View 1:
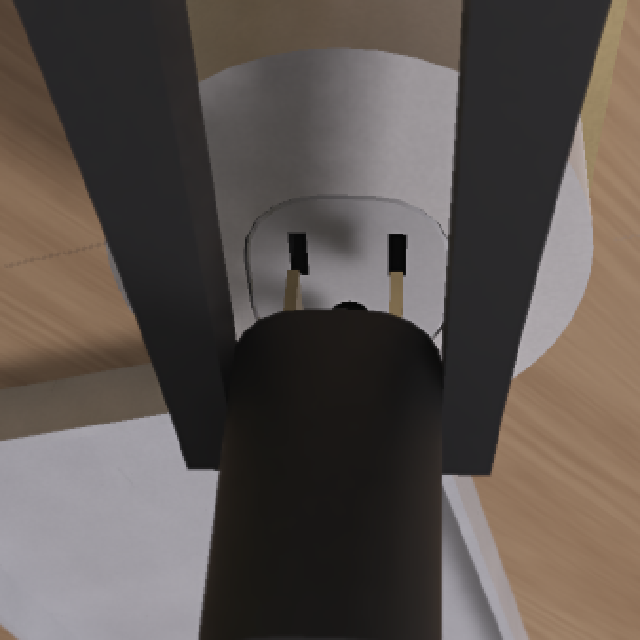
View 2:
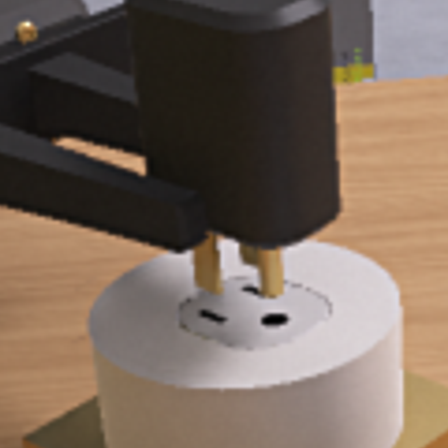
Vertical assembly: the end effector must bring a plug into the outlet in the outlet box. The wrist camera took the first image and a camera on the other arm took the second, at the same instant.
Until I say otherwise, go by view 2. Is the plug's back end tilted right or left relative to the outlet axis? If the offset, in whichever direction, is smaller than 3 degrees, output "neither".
neither
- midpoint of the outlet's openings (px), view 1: (349,284)
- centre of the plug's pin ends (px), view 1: (347,316)
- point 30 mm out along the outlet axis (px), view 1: (338,468)
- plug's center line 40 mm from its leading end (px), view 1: (331,584)
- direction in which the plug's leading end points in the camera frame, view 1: [0.03, -0.86, 0.52]
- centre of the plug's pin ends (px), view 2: (250,285)
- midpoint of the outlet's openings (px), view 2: (253,311)
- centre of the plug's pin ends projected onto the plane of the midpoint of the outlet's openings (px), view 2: (253,311)
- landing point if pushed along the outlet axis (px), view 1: (348,284)
